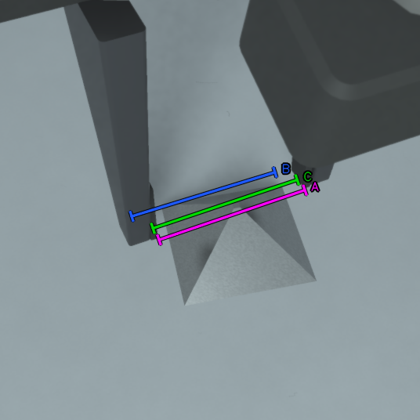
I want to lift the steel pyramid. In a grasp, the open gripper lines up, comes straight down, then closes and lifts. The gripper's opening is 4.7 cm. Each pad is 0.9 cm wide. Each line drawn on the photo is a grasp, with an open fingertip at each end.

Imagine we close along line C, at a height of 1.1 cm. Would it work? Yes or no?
No
